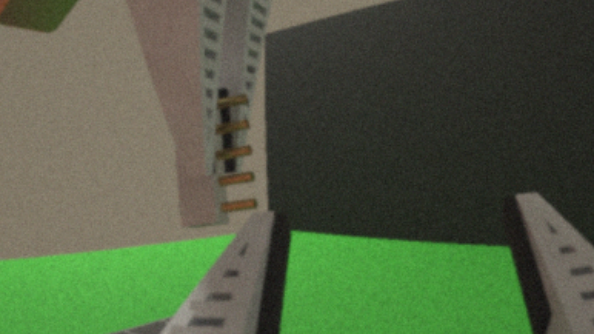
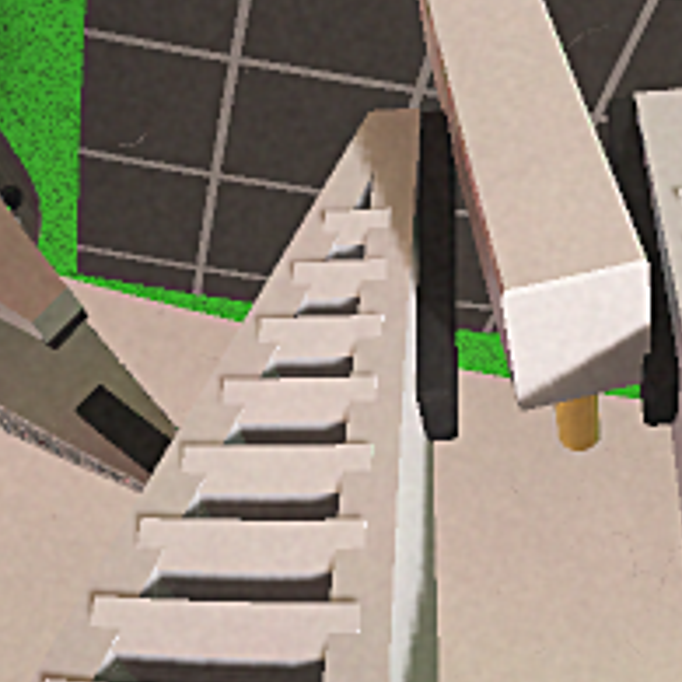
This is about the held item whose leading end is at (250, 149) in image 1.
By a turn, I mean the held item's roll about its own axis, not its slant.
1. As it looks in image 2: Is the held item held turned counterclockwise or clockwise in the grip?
counterclockwise
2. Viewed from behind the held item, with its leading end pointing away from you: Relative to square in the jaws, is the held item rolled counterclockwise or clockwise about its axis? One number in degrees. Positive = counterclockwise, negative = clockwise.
10
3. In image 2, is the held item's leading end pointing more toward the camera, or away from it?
away
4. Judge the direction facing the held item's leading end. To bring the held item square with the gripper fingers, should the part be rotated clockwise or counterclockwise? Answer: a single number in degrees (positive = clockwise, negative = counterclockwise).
-10
